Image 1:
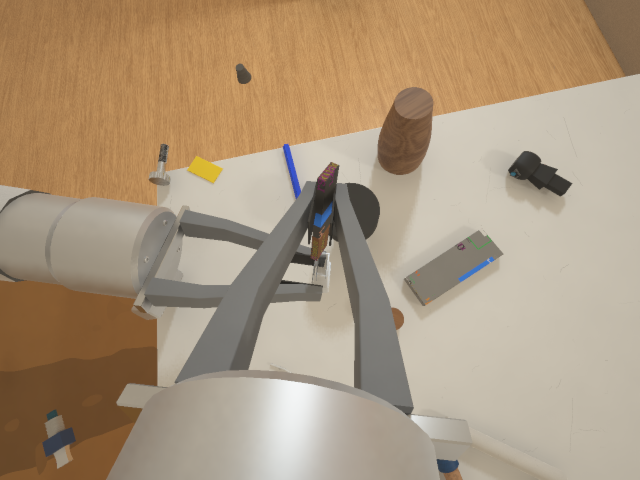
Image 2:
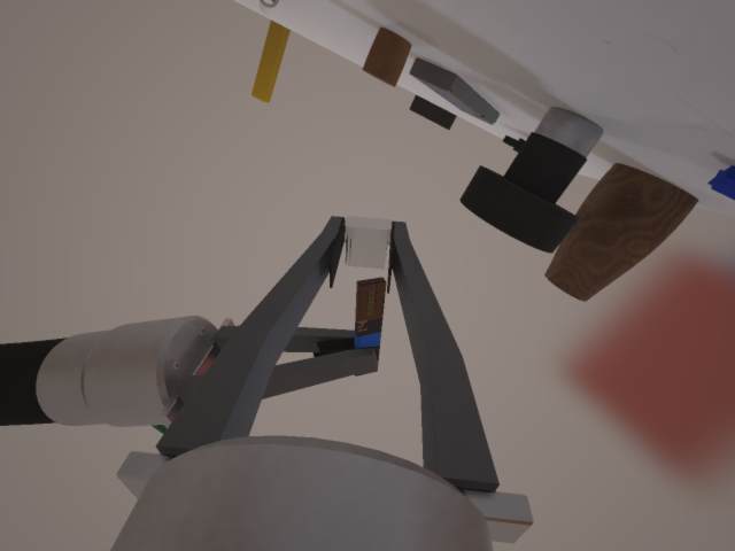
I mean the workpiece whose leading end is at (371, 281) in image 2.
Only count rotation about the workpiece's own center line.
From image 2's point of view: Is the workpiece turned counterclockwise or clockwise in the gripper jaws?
Counterclockwise

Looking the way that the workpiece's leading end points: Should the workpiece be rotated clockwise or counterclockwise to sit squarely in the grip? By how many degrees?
23° counterclockwise
